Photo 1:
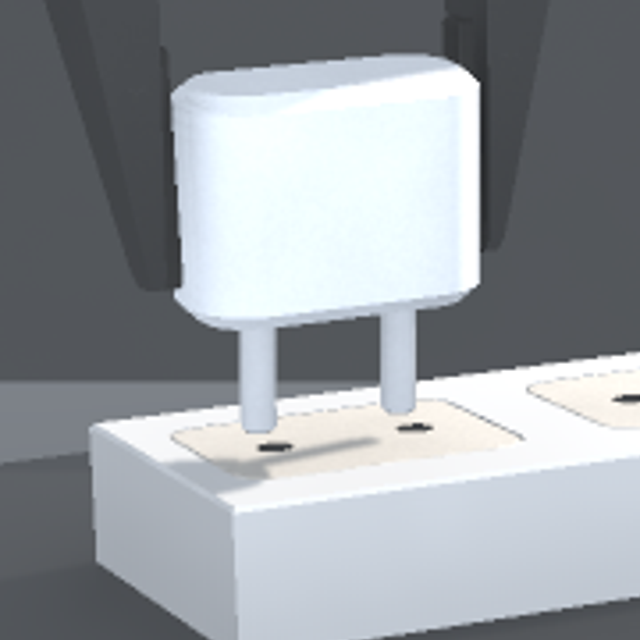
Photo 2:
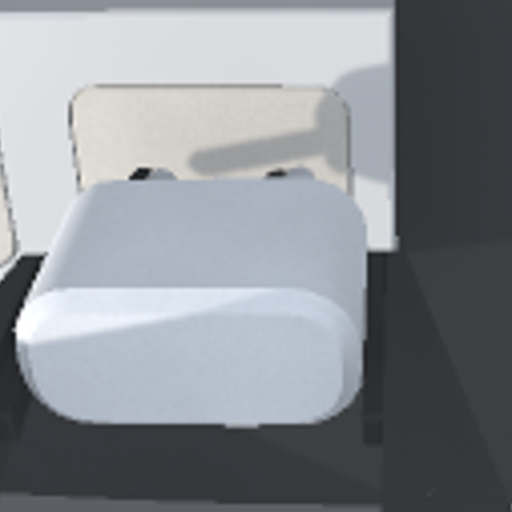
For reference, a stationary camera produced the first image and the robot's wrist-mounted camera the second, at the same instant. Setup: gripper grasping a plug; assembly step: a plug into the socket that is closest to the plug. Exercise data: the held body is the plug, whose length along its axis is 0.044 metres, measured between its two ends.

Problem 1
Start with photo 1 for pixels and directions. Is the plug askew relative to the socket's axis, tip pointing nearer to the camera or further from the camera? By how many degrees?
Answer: 4.1° further
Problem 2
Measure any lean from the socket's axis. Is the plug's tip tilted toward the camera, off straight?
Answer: No.
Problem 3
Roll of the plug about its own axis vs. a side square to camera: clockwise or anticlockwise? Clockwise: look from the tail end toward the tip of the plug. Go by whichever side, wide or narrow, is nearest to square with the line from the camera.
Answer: Anticlockwise
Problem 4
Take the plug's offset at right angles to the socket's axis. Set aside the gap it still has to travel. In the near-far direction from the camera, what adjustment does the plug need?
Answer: Move it farther from the camera.
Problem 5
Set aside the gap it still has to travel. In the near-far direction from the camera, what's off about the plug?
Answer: It's too near the camera.
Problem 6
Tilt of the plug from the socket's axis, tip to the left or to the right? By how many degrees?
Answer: 1.7° left
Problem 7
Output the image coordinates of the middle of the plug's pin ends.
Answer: (329, 420)
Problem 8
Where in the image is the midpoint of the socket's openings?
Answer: (345, 437)
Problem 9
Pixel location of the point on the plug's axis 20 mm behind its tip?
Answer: (327, 265)
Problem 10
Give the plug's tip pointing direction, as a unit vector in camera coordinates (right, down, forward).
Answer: [-0.01, 0.96, 0.29]
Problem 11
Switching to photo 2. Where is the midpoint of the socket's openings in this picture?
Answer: (212, 183)
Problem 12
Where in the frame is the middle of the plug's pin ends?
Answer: (231, 180)
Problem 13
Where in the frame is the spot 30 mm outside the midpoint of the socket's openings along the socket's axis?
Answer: (182, 315)
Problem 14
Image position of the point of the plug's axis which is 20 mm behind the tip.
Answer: (211, 255)
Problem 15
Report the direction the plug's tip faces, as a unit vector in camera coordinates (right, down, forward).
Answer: [-0.05, -0.40, 0.92]
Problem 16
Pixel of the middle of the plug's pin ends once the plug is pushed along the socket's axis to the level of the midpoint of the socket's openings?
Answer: (233, 168)
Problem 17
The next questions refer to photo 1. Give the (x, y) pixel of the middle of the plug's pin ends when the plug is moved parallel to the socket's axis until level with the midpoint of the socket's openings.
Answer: (330, 444)
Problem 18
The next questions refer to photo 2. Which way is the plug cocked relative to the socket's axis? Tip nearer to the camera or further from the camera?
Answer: Further
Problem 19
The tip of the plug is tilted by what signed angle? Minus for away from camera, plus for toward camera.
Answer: -4.3°
